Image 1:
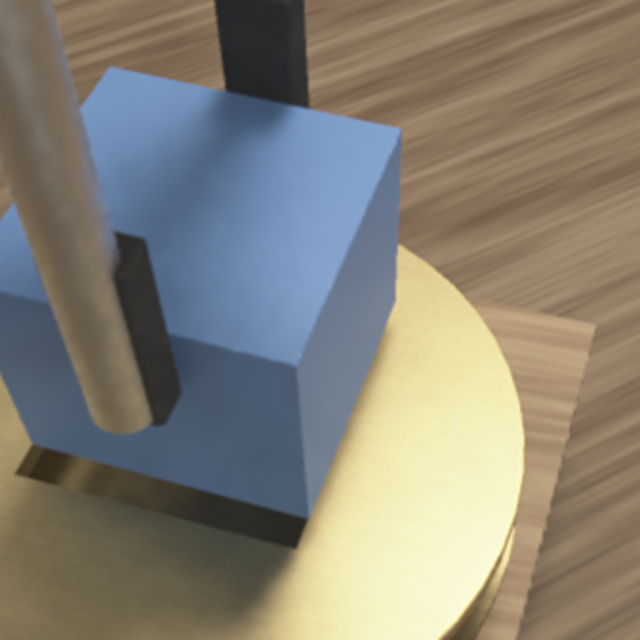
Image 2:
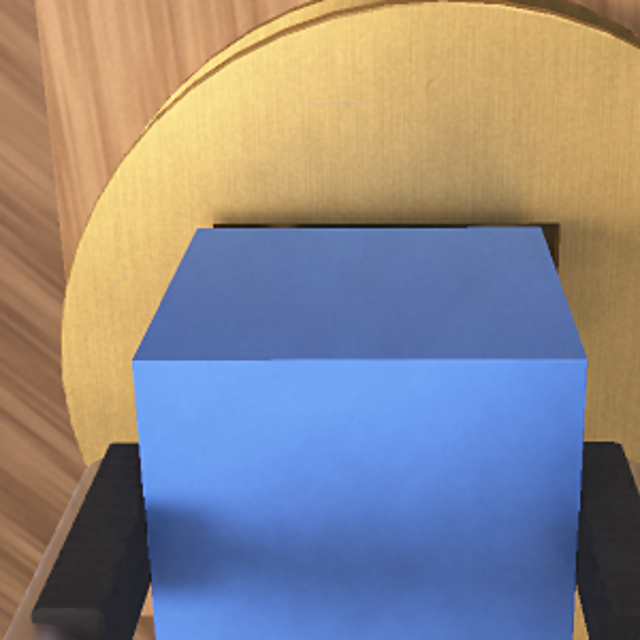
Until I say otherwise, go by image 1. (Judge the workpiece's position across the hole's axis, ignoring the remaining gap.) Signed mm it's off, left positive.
-4 mm

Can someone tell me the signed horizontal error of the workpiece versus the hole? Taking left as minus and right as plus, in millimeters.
+4 mm

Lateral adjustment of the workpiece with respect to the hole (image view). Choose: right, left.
Left

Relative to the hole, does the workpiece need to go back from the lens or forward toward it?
Forward toward the lens, 1 mm.

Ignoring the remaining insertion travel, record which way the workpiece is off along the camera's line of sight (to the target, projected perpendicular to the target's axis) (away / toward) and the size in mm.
Away, 1 mm
